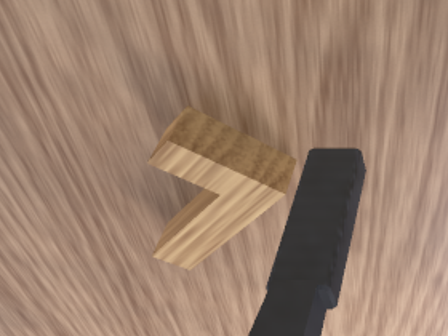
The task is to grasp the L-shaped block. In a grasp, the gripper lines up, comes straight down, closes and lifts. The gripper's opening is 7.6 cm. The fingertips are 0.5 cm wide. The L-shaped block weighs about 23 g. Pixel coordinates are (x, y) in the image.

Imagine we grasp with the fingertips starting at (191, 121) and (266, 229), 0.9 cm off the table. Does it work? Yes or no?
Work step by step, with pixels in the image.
Way in: clear.
The fingers overlap it by 0.9 cm from their tips.
They meet a corner or a slope.
That's too steep for friction to hold.
Answer: No
